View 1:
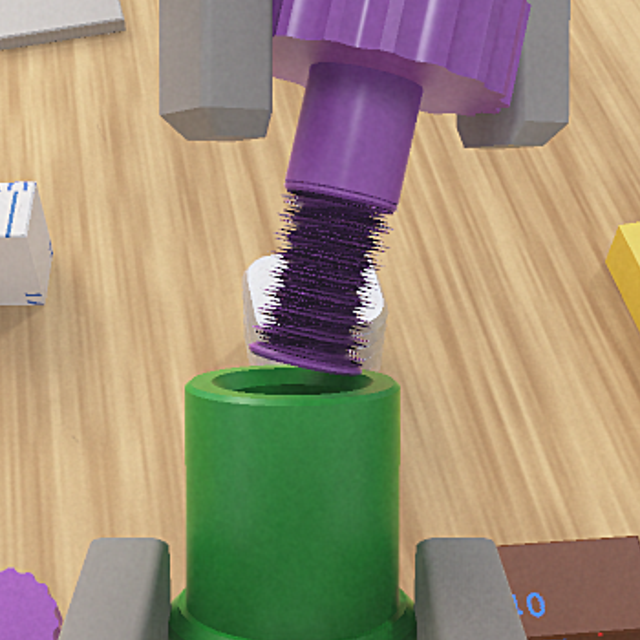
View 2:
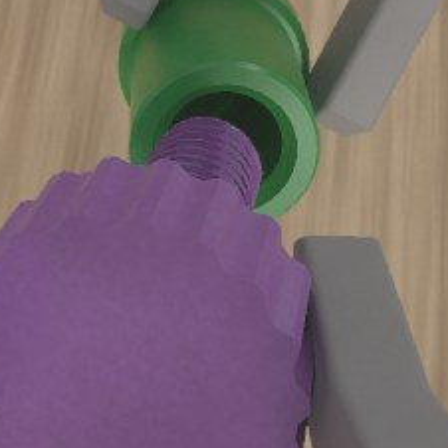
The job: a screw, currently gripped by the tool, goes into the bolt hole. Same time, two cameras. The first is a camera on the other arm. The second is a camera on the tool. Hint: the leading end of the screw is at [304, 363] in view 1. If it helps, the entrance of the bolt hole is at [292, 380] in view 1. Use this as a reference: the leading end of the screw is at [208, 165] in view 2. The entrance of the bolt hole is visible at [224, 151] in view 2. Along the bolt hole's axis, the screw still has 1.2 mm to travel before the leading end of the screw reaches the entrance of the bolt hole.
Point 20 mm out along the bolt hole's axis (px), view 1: [292, 134]
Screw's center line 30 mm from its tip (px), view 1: [380, 12]
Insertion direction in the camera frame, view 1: [0.00, 1.00, 0.04]
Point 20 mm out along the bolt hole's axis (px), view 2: [241, 278]
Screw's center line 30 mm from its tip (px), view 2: [130, 361]
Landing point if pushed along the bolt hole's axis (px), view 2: [207, 159]
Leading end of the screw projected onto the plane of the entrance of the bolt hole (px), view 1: [304, 377]
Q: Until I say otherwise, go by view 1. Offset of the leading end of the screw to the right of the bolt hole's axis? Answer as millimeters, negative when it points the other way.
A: 1.0
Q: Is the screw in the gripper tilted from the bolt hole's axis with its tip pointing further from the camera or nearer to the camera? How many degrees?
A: Nearer, 4°
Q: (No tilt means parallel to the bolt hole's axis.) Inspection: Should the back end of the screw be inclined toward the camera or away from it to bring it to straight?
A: The back end should be inclined 4° toward the camera.
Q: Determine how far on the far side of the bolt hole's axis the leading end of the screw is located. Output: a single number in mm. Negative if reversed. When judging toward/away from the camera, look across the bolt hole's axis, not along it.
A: 1.5
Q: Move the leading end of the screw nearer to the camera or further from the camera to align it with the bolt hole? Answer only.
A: Nearer
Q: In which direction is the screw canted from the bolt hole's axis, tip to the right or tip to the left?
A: Left
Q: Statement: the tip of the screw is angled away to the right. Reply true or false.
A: false
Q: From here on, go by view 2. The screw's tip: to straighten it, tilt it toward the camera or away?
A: Toward, by 4°.
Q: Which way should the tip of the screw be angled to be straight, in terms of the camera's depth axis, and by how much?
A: Toward the camera, 4°
